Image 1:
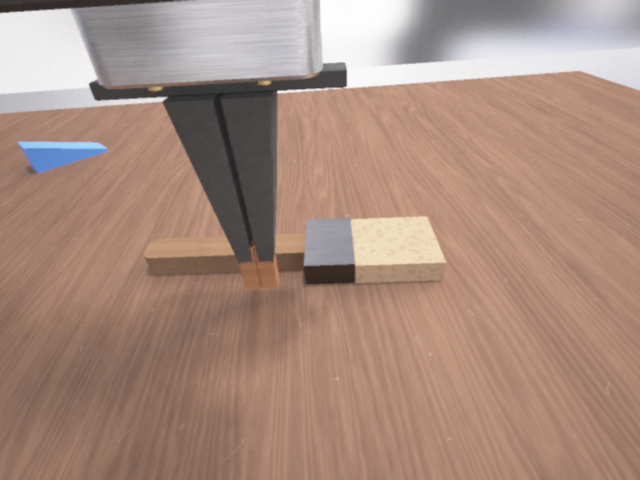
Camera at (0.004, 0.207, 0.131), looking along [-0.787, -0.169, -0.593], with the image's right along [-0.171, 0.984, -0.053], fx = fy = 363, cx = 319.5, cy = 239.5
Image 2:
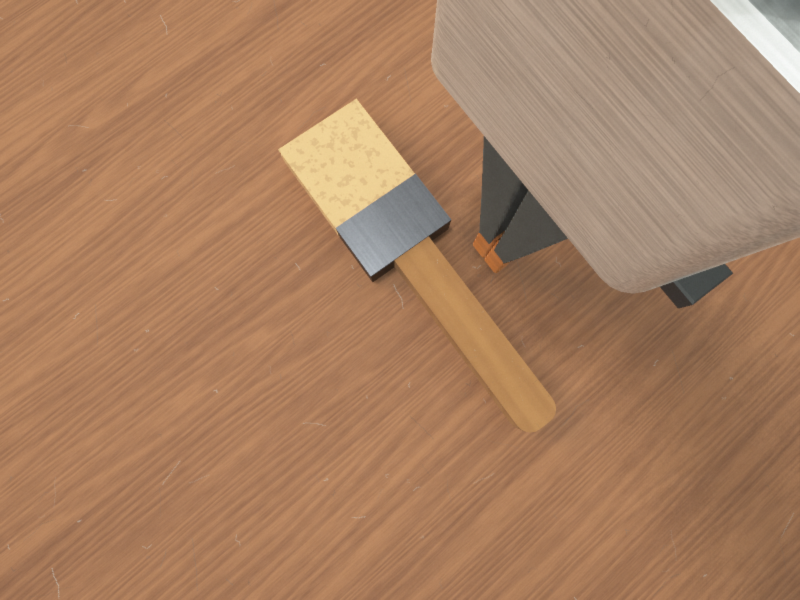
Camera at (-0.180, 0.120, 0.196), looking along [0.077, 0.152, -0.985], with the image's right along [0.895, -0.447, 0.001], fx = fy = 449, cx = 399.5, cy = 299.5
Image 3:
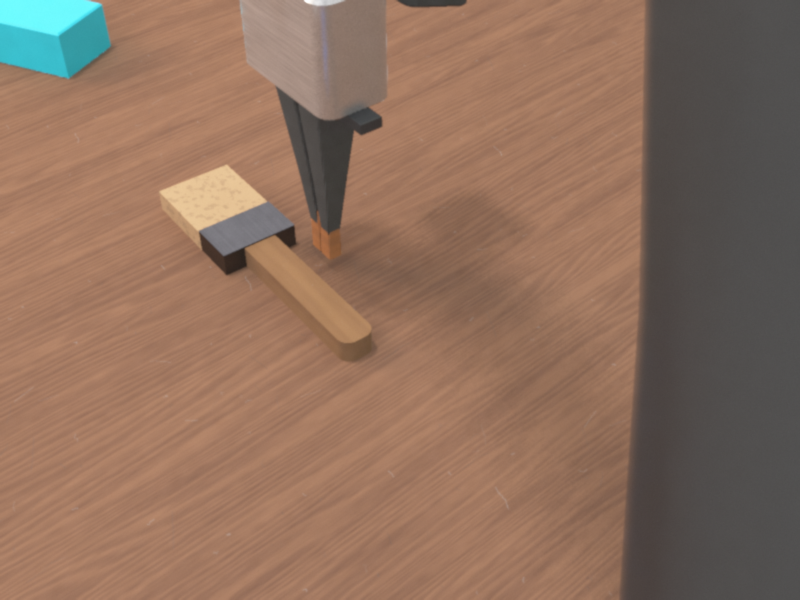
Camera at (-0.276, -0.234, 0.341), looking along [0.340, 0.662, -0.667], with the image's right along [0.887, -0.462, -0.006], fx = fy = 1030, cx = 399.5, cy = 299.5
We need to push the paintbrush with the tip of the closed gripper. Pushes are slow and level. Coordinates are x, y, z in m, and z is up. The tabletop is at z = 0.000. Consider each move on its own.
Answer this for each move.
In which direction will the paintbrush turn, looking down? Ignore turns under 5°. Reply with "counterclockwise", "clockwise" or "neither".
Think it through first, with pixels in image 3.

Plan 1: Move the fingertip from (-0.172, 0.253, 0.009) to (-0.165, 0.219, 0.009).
Center of mass: (256, 246)
Path: (168, 171) to (199, 199)
Looking along the push, its line passes 0.004 m right of the center of mass.
That leaves almost no lever to turn it.
Answer: neither

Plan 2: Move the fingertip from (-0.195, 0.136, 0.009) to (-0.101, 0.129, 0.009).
Center of mass: (256, 246)
Path: (198, 307) to (379, 257)
Looking along the push, its line passes 0.037 m right of the center of mass.
Pushing on the right turns it counterclockwise.
Answer: counterclockwise

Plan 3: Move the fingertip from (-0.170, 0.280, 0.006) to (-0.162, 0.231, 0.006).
Center of mass: (256, 246)
Path: (157, 150) to (199, 190)
The line of the push goes through the center of mass.
That leaves almost no lever to turn it.
Answer: neither
